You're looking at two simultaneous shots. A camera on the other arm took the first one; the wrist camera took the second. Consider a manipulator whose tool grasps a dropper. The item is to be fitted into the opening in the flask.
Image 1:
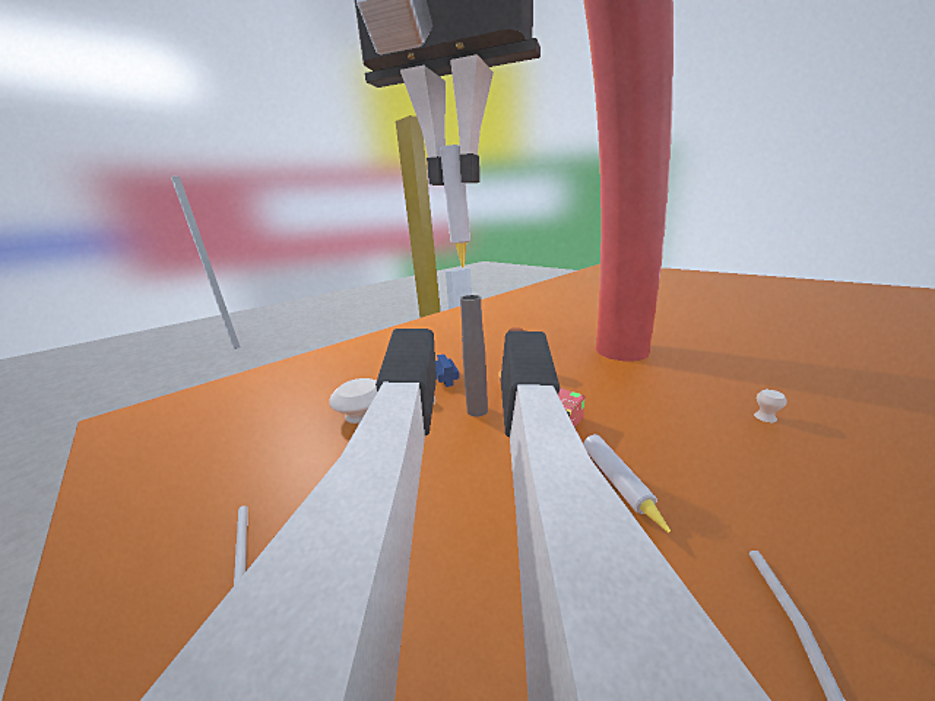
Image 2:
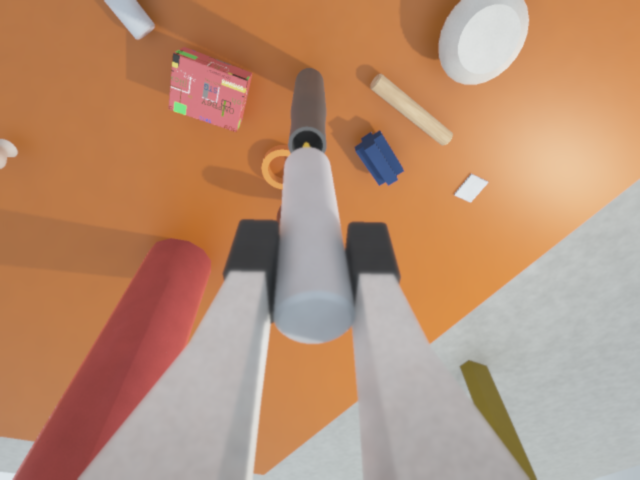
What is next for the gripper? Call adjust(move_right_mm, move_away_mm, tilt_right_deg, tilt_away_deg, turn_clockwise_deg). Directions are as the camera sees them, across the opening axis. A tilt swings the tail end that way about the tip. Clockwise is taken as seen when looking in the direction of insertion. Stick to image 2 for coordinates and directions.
adjust(0.5, 12.4, -2, 0, 0)

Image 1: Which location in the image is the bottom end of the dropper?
[463, 267]

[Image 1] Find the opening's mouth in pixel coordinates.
[470, 297]

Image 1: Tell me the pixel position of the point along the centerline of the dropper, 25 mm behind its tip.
[460, 236]

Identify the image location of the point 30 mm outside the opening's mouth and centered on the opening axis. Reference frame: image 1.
[468, 263]

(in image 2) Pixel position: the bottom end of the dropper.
[306, 144]

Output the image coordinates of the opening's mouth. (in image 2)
[307, 145]

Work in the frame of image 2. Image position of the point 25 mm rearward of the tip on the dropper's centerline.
[307, 173]

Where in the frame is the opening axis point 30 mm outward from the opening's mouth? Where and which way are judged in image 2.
[306, 174]

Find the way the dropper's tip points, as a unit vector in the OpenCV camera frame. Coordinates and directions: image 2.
[-0.05, -0.63, 0.78]

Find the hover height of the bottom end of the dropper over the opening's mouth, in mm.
28.4

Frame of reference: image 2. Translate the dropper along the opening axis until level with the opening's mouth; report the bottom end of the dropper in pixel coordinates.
[307, 120]

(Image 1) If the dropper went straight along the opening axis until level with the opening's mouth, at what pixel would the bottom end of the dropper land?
[465, 301]
